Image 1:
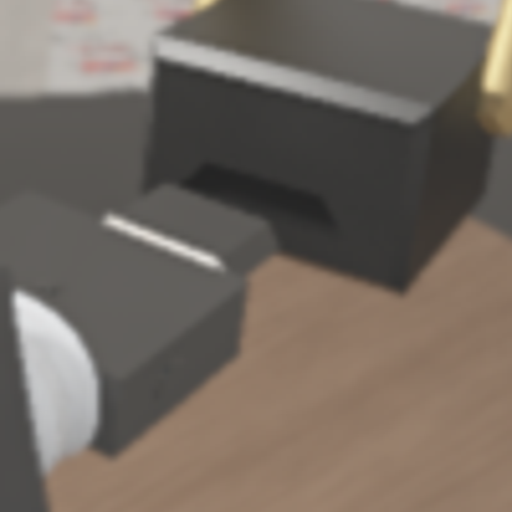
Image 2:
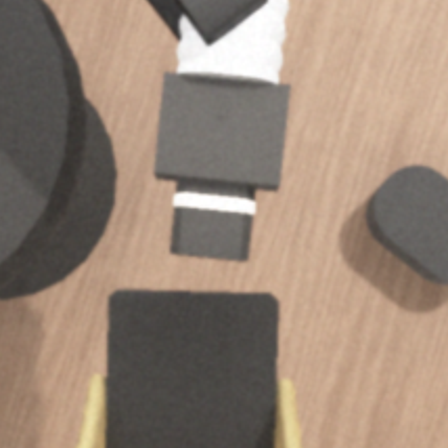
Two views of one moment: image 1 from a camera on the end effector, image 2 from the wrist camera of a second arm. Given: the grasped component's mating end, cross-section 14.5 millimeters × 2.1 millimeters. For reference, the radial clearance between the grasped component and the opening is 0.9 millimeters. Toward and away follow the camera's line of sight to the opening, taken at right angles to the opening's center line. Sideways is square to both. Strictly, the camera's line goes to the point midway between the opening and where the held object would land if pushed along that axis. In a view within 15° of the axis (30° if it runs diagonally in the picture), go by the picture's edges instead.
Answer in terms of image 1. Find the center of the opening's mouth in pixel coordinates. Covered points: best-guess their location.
[261, 197]
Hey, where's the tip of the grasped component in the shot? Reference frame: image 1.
[215, 211]
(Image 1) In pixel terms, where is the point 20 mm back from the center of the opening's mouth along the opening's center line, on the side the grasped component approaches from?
[158, 283]
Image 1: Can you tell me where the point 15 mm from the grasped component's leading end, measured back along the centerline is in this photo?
[121, 277]
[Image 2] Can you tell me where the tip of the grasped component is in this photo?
[208, 257]
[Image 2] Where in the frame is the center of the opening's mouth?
[198, 292]
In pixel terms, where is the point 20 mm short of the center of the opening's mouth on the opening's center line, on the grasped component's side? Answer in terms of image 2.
[201, 180]
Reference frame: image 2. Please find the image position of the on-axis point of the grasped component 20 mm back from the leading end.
[220, 146]
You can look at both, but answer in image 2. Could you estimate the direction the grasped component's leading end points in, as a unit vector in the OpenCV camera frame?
[-0.10, 0.99, 0.01]
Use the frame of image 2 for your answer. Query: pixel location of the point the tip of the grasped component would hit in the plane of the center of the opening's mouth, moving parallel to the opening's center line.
[207, 292]
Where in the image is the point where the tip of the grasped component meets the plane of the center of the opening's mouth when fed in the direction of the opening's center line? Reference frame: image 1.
[245, 188]
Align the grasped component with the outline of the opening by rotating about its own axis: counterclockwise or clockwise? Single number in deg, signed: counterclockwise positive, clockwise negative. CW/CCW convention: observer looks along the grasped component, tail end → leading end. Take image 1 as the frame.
1
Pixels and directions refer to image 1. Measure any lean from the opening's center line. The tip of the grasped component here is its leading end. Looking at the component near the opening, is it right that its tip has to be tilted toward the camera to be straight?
No
